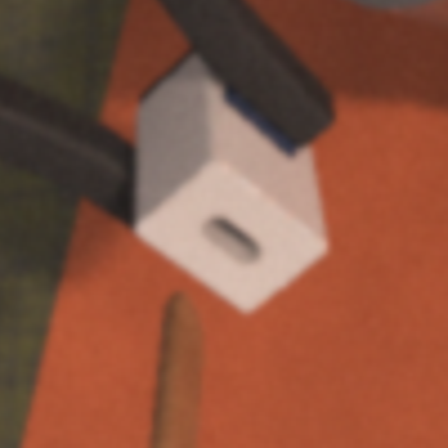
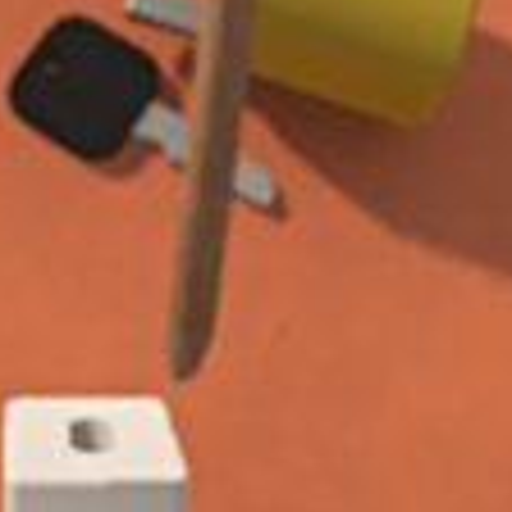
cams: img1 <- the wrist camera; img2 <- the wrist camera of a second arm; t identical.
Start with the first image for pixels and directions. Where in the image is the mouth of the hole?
[232, 241]
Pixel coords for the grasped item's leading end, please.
[185, 304]
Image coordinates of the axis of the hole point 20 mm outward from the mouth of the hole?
[238, 326]
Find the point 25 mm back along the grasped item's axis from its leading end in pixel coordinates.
[175, 428]
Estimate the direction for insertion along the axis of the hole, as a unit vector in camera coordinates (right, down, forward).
[0.06, -0.70, 0.71]
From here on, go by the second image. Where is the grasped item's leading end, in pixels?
[184, 374]
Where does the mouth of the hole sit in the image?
[90, 434]
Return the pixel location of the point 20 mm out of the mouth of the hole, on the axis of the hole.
[93, 258]
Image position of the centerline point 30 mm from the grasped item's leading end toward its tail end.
[219, 99]
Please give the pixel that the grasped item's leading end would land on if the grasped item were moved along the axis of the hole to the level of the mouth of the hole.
[181, 436]
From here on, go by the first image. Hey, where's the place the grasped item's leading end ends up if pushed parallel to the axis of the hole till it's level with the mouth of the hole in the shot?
[184, 274]
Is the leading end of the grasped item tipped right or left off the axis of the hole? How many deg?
right, 4°
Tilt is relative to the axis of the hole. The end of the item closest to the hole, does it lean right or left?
It leans right.
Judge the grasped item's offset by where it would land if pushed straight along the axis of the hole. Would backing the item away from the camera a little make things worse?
Yes
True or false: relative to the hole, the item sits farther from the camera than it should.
True
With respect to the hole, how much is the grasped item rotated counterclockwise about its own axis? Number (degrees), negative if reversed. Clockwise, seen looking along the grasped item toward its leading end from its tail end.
-24
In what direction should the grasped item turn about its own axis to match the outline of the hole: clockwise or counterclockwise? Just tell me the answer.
counterclockwise
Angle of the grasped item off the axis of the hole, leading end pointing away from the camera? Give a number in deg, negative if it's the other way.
-4
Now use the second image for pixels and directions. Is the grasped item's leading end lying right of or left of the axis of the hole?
right
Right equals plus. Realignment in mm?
-10.0 mm
